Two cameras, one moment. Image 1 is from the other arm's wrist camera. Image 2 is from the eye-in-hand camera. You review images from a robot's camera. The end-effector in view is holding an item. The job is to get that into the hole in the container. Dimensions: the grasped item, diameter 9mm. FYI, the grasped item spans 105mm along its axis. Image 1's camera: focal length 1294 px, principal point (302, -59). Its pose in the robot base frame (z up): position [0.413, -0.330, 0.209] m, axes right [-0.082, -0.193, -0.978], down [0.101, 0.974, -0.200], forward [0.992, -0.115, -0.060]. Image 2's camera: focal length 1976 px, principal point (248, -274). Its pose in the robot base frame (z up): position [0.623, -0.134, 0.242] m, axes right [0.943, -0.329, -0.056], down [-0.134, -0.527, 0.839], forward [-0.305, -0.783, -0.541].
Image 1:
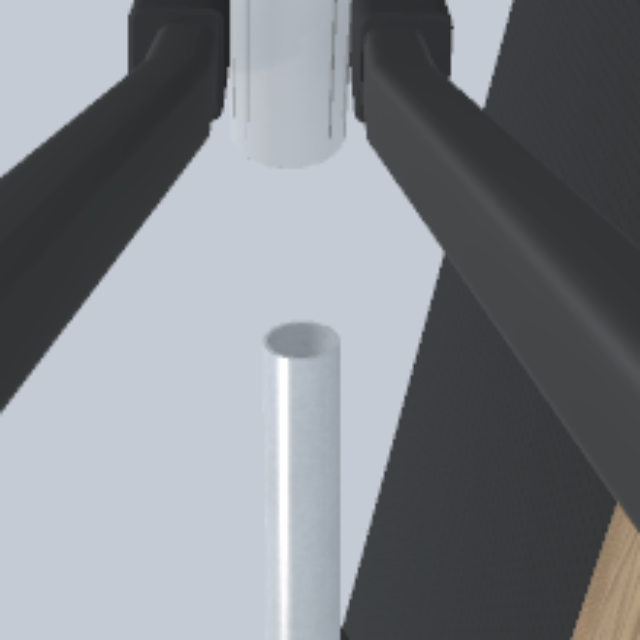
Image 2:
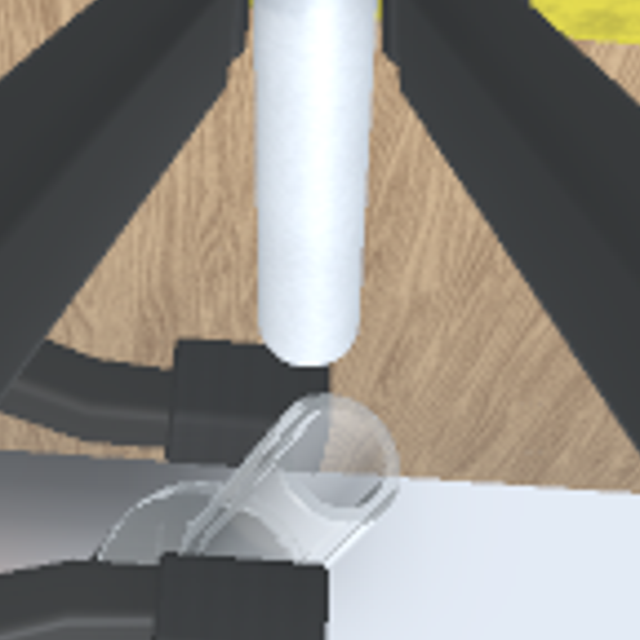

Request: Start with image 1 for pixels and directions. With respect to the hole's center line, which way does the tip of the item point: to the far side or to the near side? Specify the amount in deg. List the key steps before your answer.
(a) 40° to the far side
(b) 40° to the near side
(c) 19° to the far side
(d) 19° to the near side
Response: Tip at (301, 340)
30 mm back along its center line: (302, 566)
If it were straight, that would be at (296, 502)
The difference has a component of 72.9 px to the near side
At about 7.28 px/mm, that's 72.9 / 7.28 = 10.0 mm
Its tail end leans asin(10.0 / 30) = 19° that way, so its tip points to the far side
=> c
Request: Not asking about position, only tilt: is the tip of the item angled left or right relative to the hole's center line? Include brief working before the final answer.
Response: Tip at (301, 340)
30 mm back along its center line: (302, 566)
If it were straight, that would be at (296, 502)
The difference has a component of 7.3 px right
At about 8.0 px/mm, that's 7.3 / 8.0 = 0.9 mm
Its tail end leans asin(0.9 / 30) = 2° that way, so its tip points left
=> left
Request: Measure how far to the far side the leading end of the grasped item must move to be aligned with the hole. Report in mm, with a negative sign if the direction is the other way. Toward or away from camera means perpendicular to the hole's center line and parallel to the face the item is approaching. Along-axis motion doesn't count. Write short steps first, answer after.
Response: Image 1: tip at (301, 340), hole at (288, 132)
Image 2: tip at (308, 320), hole at (338, 457)
Let g be the gap along the axis, d the offset away from image 1's camera, and s the offset to the right in image 1
s ≈ 2.1 mm
In image 1 it looks 23.9 mm out along the axis: 0.77 g - 0.64 d + 0.01 s = 23.9
In image 2 it looks 6.4 mm out along the axis: 0.51 g + 0.55 d + 0.66 s = 6.4
Solving: g = 21.8 mm, d = -11.1 mm
=> 11.1
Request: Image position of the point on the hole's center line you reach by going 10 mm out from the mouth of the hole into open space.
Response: (286, 198)
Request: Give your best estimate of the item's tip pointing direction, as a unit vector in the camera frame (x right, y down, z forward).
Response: [-0.01, -0.98, -0.20]
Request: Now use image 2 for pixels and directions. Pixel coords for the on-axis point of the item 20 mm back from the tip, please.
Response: (311, 199)
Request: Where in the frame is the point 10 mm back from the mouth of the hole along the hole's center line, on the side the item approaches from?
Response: (376, 416)
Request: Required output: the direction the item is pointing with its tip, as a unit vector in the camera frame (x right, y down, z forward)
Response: [0.01, 0.71, 0.70]
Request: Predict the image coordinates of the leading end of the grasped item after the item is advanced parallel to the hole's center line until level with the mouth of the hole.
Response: (231, 416)
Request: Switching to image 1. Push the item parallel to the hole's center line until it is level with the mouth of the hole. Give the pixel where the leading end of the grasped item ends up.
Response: (305, 199)
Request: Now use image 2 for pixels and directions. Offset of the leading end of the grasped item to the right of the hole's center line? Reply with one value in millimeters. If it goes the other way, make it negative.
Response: -11.0
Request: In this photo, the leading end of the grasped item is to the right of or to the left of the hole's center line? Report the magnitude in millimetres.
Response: 11.0 mm left
